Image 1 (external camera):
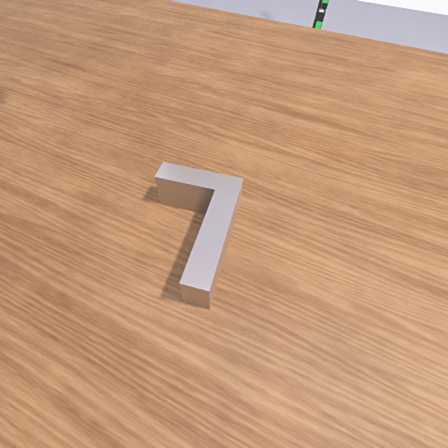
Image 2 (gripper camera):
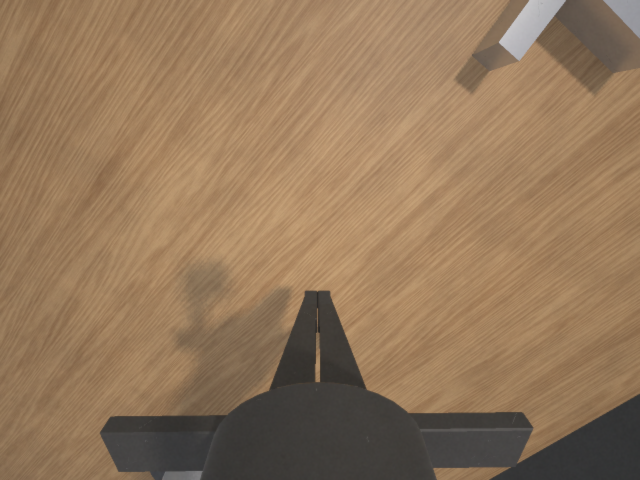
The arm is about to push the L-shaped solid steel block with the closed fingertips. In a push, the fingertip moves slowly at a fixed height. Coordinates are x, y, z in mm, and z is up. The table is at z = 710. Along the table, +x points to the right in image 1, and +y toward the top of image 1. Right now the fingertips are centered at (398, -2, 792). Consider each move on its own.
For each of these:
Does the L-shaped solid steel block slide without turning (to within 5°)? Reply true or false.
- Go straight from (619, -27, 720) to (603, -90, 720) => true
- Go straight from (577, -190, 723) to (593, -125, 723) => true
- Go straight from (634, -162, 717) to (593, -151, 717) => false
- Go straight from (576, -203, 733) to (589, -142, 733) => true
